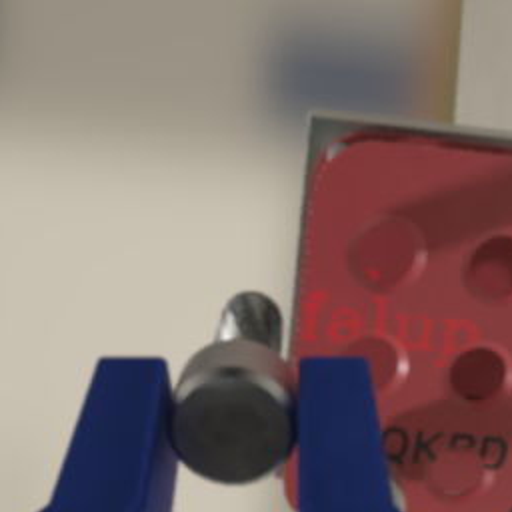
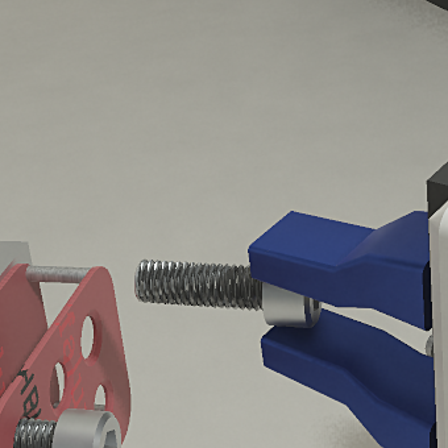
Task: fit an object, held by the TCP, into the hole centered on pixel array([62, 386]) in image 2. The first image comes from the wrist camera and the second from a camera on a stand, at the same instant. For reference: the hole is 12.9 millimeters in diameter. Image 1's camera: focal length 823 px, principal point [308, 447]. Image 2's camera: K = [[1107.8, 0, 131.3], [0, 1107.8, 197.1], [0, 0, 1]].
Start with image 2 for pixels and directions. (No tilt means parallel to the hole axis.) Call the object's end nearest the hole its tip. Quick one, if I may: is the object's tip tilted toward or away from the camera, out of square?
Away
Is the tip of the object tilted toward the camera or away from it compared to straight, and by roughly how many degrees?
Away from the camera, 2°
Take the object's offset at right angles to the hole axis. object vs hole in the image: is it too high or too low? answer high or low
high
